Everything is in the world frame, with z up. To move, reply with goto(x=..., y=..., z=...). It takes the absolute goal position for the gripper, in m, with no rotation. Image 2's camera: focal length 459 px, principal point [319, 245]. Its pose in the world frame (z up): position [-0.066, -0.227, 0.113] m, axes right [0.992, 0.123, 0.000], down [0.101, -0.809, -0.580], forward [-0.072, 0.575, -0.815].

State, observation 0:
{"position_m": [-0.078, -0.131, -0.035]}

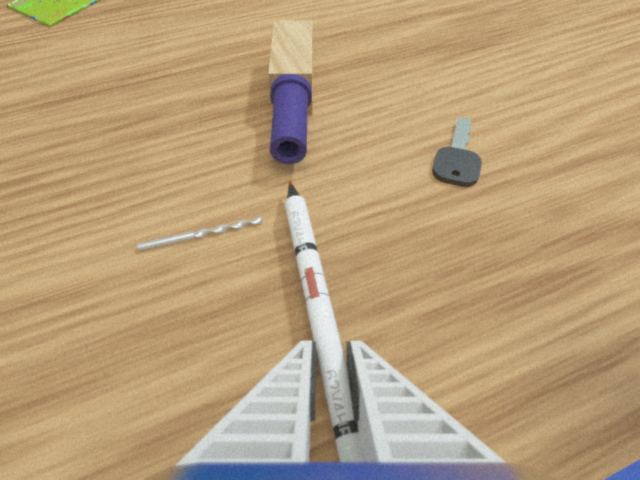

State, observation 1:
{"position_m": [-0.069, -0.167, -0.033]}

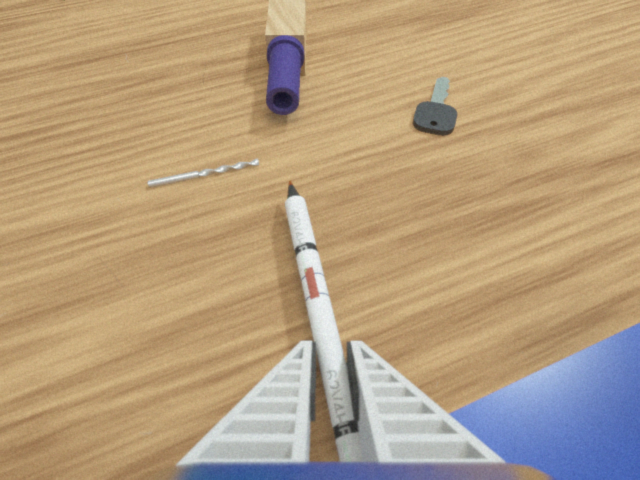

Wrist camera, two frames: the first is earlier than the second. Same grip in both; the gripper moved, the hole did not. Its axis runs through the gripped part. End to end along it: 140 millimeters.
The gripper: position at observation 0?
[-0.078, -0.131, -0.035]
